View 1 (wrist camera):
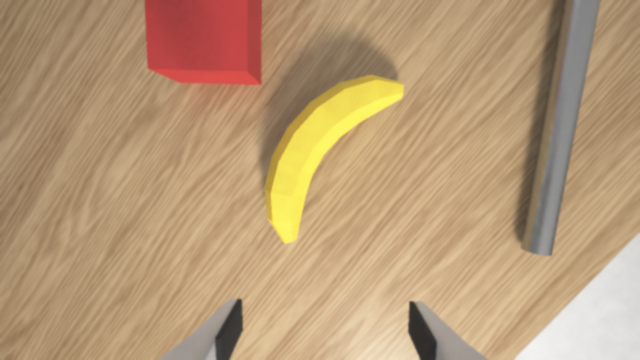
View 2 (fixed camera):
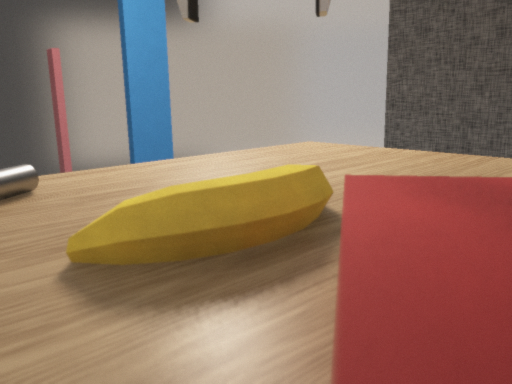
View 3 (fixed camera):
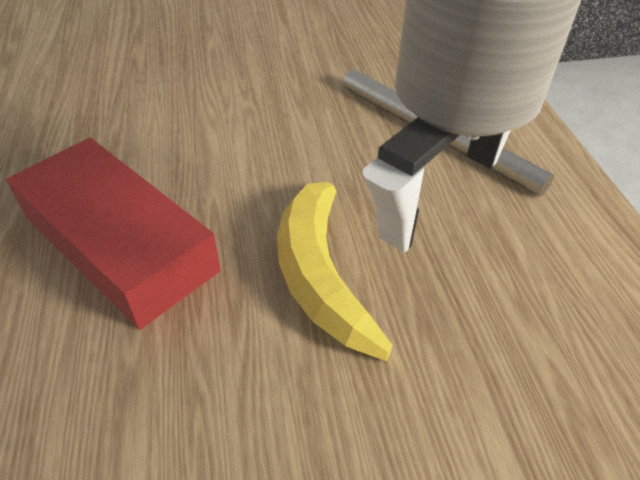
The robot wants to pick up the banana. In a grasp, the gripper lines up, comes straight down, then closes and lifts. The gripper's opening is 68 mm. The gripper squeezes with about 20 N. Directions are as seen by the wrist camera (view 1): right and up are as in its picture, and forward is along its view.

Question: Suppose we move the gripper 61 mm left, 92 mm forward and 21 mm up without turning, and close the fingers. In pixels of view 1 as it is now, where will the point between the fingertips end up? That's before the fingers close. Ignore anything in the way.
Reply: (243, 224)

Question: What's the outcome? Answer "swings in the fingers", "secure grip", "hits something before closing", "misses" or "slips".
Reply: hits something before closing

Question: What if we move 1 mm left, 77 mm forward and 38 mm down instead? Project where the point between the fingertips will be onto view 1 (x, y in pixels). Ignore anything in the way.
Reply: (321, 313)

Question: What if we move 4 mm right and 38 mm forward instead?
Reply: (330, 279)

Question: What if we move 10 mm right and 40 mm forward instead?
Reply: (341, 278)

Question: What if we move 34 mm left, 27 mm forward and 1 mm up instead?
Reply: (257, 285)

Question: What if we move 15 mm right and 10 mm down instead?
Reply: (362, 339)

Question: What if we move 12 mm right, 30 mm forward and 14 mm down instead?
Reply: (345, 312)
